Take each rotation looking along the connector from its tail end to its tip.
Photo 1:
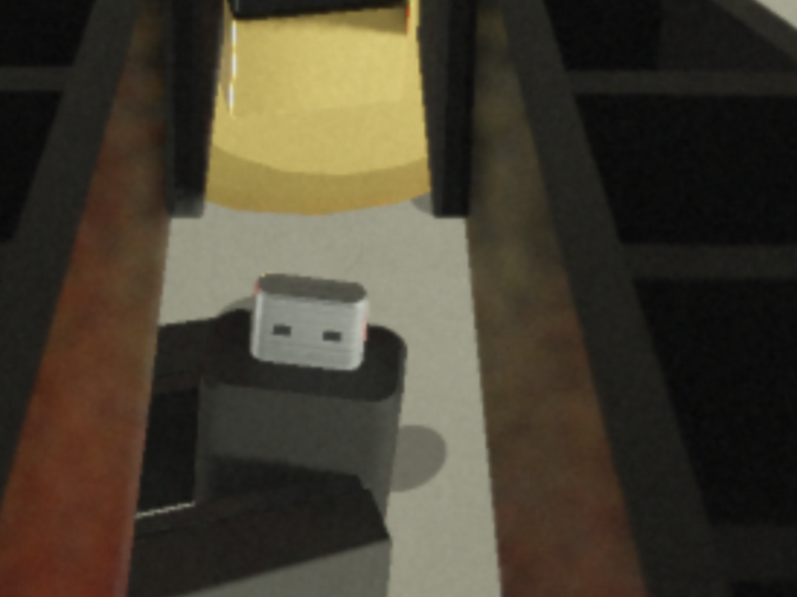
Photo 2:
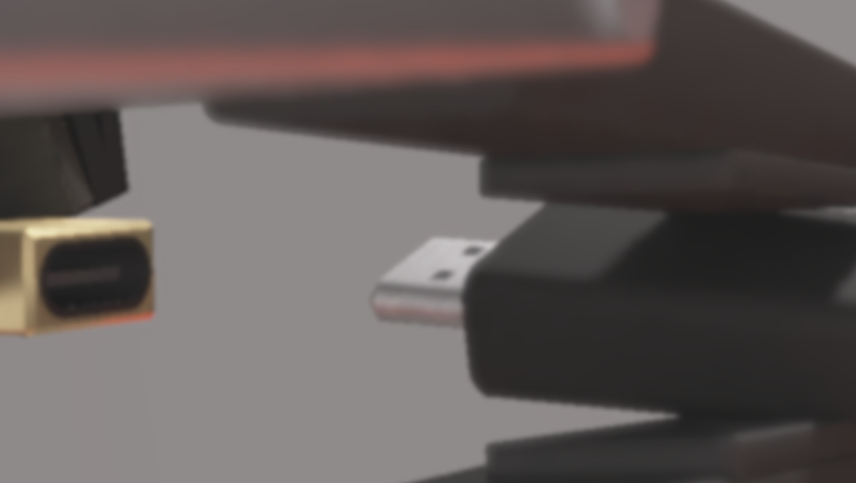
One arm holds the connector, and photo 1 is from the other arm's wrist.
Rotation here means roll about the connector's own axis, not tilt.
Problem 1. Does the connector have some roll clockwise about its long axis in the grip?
No
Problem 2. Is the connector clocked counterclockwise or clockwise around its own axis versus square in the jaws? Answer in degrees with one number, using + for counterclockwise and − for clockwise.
23
